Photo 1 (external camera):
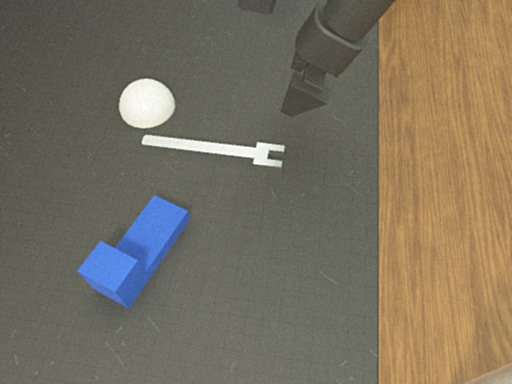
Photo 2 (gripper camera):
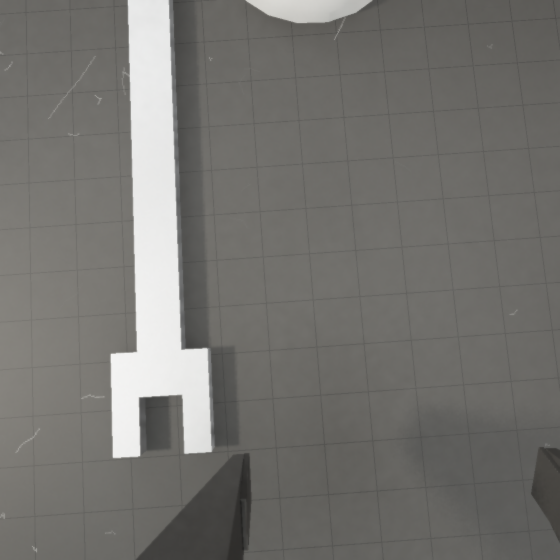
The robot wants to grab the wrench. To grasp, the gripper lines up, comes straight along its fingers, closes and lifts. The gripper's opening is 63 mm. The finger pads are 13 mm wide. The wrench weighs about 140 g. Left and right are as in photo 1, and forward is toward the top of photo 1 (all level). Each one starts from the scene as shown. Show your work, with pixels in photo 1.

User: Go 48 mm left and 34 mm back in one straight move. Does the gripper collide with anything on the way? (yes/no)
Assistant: Path of the gripper's tip: [290, 90] to [245, 114]
Height above the table: 46 mm to 46 mm
Nothing is in the way.
Answer: no

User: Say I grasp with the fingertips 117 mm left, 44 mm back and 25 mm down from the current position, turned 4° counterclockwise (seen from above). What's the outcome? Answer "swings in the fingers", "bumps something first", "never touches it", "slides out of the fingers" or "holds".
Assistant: Open fingertips: [176, 162] and [188, 116]
Their height above the table: 21 mm
Way in: clear.
Between the pads: nothing. They close 12 mm short of it.
Answer: never touches it

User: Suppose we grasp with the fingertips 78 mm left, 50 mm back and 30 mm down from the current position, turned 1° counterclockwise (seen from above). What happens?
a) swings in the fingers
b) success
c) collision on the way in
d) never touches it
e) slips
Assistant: Open fingertips: [212, 169] and [225, 123]
Their height above the table: 16 mm
Way in: clear.
Between the pads: nothing. They close 6 mm short of it.
Answer: d
